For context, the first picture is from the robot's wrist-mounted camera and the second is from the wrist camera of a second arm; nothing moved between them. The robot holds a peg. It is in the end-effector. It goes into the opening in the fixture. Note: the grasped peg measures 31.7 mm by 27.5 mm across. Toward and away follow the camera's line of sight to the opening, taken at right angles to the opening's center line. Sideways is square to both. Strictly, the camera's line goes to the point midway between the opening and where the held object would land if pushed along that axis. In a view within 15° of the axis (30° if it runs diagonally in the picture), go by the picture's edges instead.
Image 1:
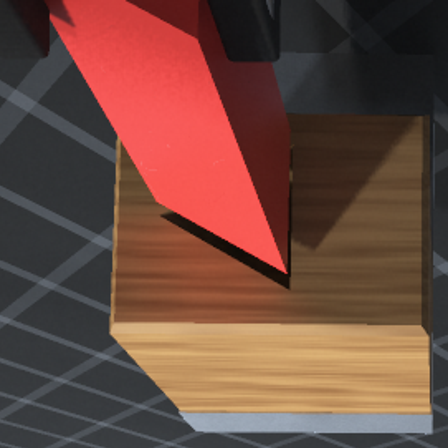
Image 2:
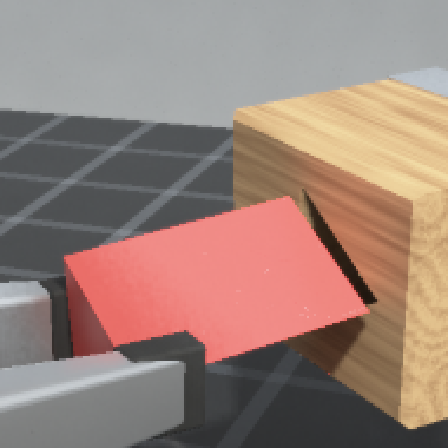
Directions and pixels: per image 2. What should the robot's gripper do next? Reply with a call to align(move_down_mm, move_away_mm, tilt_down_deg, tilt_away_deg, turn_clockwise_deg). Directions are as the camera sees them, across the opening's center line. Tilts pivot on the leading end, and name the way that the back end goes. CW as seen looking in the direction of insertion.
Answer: align(-1.5, -0.8, -2, 1, 0)
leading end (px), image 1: (244, 201)
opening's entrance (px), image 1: (247, 216)
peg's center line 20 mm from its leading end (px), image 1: (212, 123)
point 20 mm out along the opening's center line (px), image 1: (218, 144)
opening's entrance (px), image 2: (324, 271)
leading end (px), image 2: (314, 281)
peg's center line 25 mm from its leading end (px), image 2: (211, 312)
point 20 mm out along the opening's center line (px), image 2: (242, 292)
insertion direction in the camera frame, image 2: [0.89, -0.26, 0.38]
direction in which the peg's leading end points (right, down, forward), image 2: [0.88, -0.29, 0.38]
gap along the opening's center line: 2.4 mm
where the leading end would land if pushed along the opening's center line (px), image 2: (324, 278)
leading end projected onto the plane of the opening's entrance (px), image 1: (247, 209)

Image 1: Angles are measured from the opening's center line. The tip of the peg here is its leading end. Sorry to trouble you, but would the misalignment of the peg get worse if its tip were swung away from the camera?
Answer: No
